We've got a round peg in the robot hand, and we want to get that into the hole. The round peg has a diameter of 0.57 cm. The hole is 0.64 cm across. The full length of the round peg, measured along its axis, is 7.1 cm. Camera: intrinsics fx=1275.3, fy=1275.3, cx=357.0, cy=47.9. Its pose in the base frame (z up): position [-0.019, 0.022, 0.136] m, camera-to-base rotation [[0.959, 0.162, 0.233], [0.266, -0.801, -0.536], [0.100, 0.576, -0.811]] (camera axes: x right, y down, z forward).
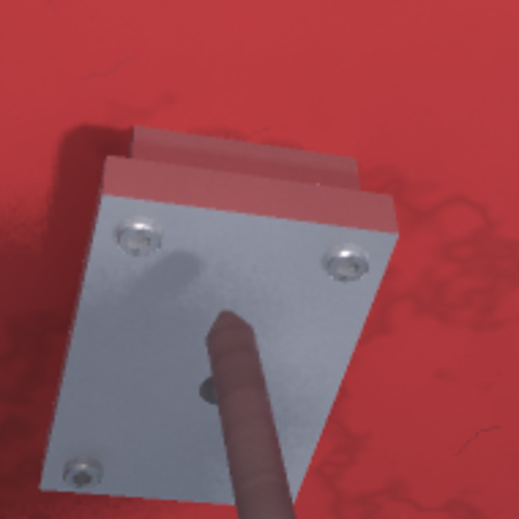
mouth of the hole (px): (222, 389)
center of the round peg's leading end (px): (226, 316)
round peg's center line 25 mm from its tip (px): (261, 492)
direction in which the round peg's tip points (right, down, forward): [-0.23, -0.56, 0.79]
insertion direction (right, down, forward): [-0.10, -0.58, 0.81]
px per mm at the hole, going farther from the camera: 4.8
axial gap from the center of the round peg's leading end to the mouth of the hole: 12.5 mm
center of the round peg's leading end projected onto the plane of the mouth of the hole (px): (224, 242)
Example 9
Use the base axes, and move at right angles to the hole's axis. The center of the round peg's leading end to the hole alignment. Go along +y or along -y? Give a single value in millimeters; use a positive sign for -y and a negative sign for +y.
27.6
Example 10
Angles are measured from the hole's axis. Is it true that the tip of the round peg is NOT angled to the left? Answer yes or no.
no
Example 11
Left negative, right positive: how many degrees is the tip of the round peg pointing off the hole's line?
-7.6°
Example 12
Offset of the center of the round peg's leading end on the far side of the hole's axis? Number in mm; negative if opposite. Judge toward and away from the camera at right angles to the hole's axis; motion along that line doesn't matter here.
-28.1
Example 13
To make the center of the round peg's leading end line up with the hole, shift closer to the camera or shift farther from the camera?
farther
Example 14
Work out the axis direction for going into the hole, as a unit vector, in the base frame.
[0.00, 0.00, -1.00]
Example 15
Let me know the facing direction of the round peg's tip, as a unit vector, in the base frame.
[-0.13, -0.03, -0.99]
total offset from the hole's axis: 28.1 mm
